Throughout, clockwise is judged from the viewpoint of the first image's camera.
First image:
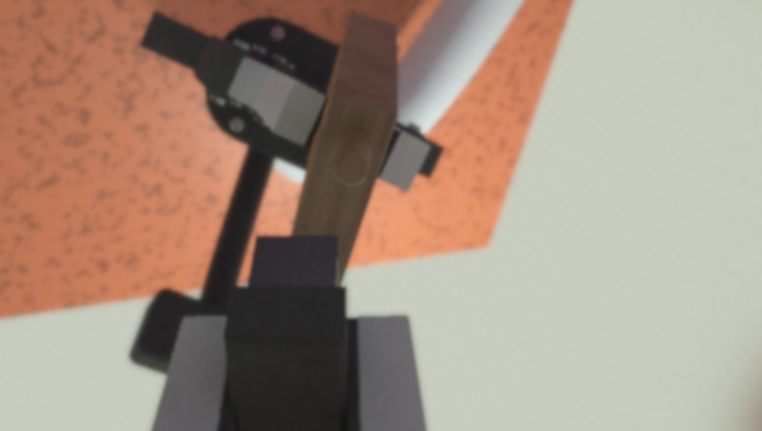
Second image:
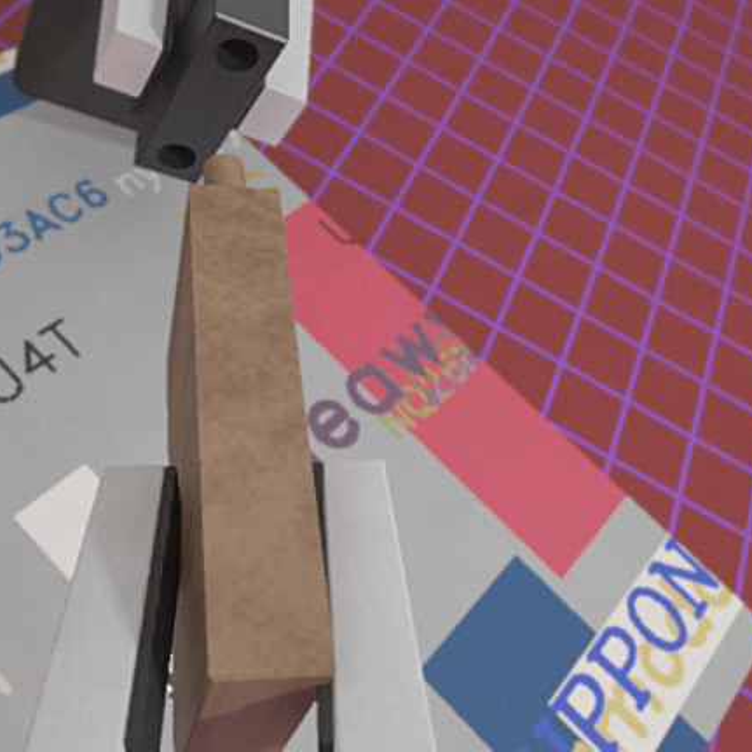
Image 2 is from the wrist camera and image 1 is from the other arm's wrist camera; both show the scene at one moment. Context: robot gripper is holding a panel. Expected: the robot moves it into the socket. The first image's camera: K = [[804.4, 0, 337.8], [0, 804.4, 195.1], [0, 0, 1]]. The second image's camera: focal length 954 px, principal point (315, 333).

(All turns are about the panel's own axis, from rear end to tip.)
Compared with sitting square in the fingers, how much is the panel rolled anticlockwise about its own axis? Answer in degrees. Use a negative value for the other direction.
11.3
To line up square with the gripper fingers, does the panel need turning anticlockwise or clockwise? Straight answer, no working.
clockwise
